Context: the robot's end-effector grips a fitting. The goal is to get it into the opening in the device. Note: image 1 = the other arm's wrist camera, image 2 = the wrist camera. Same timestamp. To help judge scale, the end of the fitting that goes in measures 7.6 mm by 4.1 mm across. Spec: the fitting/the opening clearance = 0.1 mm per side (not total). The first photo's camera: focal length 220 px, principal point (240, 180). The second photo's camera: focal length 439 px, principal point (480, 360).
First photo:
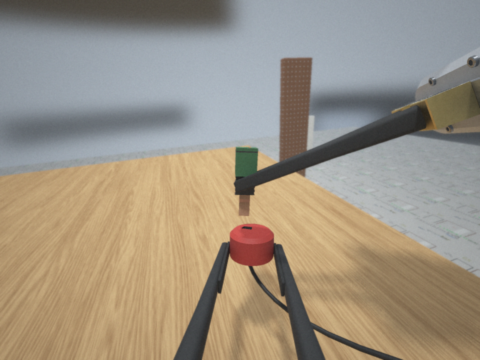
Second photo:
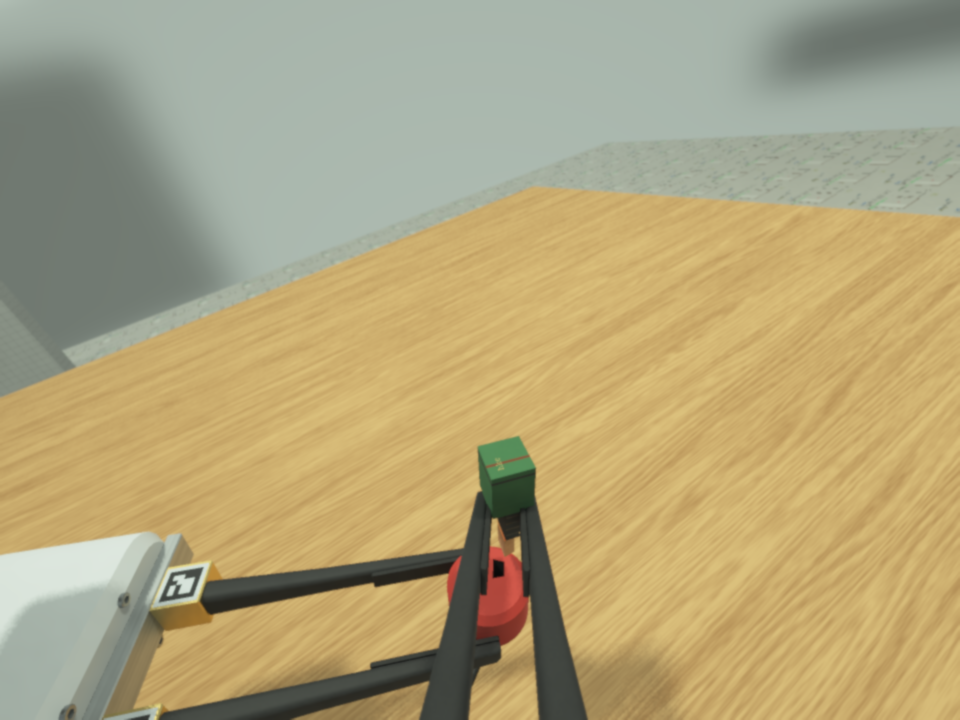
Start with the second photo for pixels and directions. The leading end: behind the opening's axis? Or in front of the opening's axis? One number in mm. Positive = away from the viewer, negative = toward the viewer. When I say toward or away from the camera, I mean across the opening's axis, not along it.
+3.5

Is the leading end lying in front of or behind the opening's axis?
behind

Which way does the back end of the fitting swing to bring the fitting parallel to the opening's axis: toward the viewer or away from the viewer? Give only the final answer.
away

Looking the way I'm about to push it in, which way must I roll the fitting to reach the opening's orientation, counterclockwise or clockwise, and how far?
Clockwise, 20°.

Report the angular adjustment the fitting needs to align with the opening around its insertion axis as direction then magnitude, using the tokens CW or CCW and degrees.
CW 20

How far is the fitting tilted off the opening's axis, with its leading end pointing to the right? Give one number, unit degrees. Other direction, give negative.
+1
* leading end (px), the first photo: (243, 214)
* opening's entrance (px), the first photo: (247, 227)
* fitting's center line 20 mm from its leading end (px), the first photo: (244, 188)
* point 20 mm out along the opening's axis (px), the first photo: (247, 200)
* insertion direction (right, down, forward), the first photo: [0.00, 0.98, 0.18]
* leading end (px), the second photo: (506, 547)
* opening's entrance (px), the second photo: (498, 568)
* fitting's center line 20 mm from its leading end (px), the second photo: (506, 513)
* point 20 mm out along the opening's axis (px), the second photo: (498, 535)
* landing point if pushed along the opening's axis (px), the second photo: (506, 560)
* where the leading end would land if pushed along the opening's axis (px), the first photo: (243, 225)

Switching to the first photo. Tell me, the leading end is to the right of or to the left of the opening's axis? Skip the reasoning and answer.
left

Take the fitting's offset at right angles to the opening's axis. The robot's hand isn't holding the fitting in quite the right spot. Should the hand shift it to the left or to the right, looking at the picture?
It should shift it to the right.
